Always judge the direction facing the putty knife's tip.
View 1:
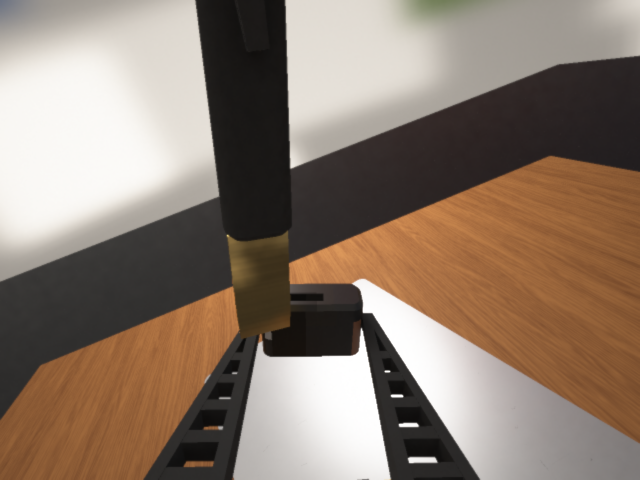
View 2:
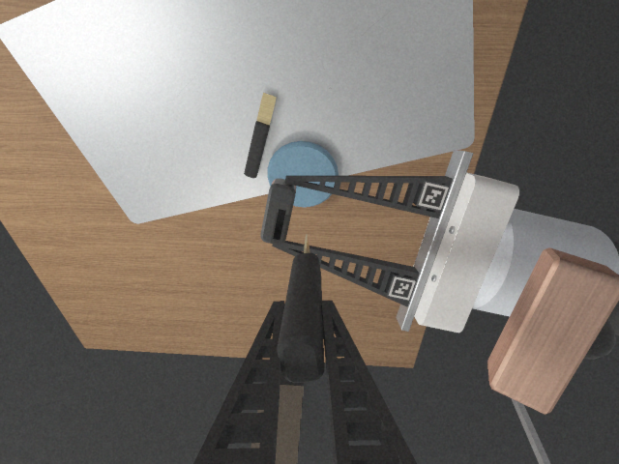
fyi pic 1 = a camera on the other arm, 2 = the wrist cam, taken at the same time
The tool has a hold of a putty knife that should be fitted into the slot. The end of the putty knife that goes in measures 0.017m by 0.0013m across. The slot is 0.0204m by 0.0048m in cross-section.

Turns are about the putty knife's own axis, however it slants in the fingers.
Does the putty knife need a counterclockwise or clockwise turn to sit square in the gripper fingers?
counterclockwise
